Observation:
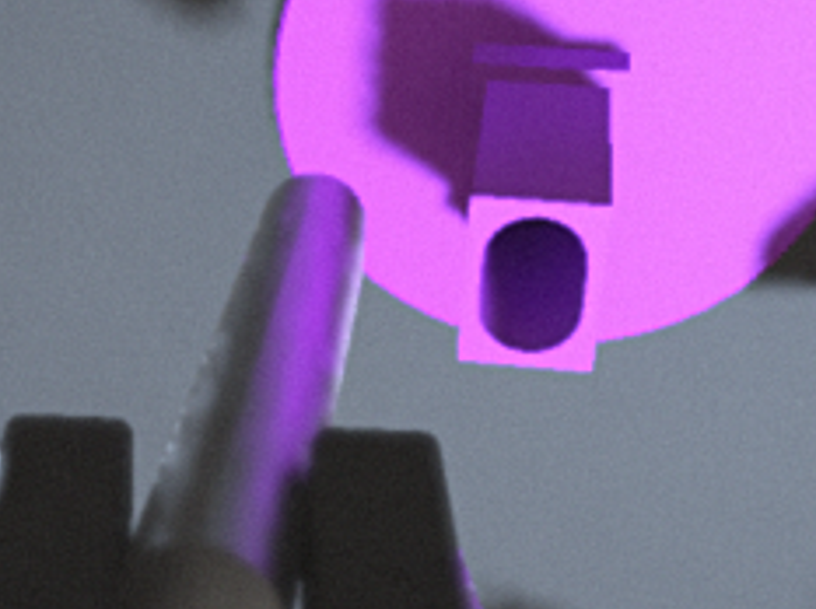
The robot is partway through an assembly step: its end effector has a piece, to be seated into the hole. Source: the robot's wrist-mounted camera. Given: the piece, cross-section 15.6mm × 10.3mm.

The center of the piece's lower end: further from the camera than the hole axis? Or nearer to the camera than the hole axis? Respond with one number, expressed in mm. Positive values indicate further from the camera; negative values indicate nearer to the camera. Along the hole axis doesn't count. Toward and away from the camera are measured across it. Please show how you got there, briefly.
Leading end at [312, 247], hole at [532, 286]
Gap along the axis ≈ 8.7 mm
Pushed straight in, it lands at [324, 209]
Its miss has a component of 40.2 px nearer to the camera
Scale that way ≈ 8.55 px/mm
Offset = 40.2 / 8.55 = 4.7 mm
Final answer: -4.7

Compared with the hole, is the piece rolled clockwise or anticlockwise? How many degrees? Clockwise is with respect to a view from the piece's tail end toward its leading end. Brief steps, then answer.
Across its leading end, its midline runs from [261, 242] to [364, 252]
Matched to the hole, that would run from [261, 244] to [364, 251]
So it's rolled about 2° clockwise
Final answer: 2° clockwise

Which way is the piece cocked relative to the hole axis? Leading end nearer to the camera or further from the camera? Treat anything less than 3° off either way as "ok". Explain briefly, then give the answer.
If it were straight, the piece would be seen about 28° from end-on
It's seen about 19° from end-on
Its tail end leans 28 - 19 = 9° nearer to the camera, so its leading end points further from the camera
Final answer: further

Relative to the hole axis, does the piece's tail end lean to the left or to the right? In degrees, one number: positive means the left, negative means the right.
-1

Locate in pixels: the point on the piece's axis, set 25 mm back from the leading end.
[285, 340]

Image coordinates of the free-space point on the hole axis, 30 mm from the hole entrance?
[520, 445]

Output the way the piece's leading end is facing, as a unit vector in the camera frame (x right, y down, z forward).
[0.16, -0.40, 0.90]

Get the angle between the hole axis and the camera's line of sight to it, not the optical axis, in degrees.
28

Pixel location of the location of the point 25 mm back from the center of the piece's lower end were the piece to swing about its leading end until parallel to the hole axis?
[272, 378]
